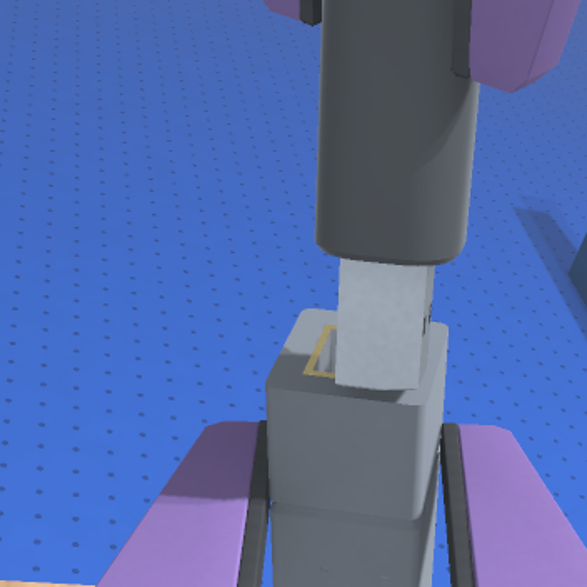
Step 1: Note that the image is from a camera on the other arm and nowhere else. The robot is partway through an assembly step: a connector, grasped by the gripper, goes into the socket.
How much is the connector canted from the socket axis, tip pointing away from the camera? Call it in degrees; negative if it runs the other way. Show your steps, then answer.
If it were straight, the connector would be seen about 59° from end-on
It's seen about 69° from end-on
Its rear end leans 69 - 59 = 10° farther from the camera, so its tip points closer to the camera
=> -10
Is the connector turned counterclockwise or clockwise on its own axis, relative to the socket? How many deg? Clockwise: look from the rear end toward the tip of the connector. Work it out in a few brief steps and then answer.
Across its tip, its midline runs from x=344, y=370 to x=422, y=379
Matched to the socket, that would run from x=343, y=370 to x=422, y=379
So it's rolled about 0°
=> 0°
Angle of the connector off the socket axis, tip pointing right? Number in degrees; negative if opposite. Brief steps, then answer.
Tip at x=383, y=375
20 mm back along its center line: x=396, y=152
If it were straight, that would be at x=389, y=164
The difference has a component of 7.5 px right
At about 12.1 px/mm, that's 7.5 / 12.1 = 0.6 mm
Its rear end leans asin(0.6 / 20) = 2° that way, so its tip points left
=> -2
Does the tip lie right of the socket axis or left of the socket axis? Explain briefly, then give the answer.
Tip at x=383, y=375, socket at x=360, y=353
Gap along the axis ≈ 0.8 mm
Pushed straight in, it lands at x=382, y=382
Its miss has a component of 22.7 px right
Scale that way ≈ 10.69 px/mm
Offset = 22.7 / 10.69 = 2.1 mm
=> Right
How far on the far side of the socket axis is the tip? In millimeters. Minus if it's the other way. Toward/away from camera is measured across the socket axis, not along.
-5.2
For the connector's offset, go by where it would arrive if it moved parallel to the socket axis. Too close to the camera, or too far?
Too close.
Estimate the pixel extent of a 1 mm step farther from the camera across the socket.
5.3
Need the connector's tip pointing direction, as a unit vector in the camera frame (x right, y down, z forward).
[-0.06, 0.90, 0.43]
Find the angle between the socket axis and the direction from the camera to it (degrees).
60
